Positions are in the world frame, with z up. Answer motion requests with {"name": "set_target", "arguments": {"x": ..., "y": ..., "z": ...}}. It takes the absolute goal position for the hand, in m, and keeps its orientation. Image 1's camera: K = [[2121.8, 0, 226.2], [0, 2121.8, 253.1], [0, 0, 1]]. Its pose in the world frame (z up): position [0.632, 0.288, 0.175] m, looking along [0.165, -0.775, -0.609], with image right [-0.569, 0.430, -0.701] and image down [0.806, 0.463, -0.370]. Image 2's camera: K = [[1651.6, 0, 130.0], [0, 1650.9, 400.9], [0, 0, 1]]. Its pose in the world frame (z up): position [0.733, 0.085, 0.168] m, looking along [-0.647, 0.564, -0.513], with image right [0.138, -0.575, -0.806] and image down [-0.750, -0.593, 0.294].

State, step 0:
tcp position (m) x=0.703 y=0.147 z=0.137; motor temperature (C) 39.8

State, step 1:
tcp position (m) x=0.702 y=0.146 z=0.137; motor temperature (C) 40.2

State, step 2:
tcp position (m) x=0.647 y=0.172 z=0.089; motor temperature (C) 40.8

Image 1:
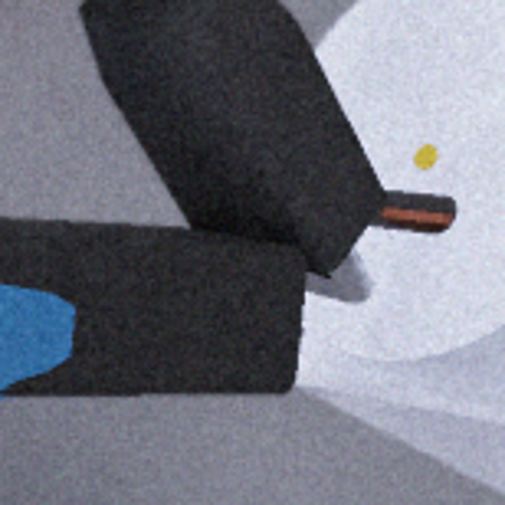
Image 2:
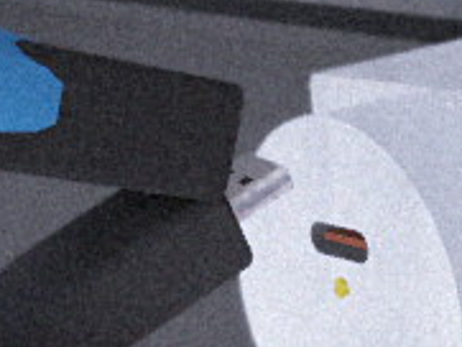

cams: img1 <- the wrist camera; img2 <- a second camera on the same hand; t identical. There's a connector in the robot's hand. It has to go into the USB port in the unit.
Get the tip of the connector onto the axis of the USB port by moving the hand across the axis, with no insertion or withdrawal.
{"name": "set_target", "arguments": {"x": 0.640, "y": 0.168, "z": 0.089}}
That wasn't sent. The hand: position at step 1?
x=0.702 y=0.146 z=0.137
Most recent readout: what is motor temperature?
40.8 C
